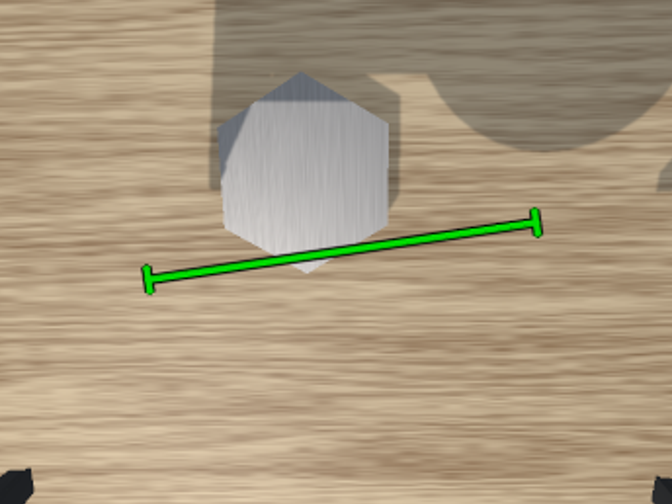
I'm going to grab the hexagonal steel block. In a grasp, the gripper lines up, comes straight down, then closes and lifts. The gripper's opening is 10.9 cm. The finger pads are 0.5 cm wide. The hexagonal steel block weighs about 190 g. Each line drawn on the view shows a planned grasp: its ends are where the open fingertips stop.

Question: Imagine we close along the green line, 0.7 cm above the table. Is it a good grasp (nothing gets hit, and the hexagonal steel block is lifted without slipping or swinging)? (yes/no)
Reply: no
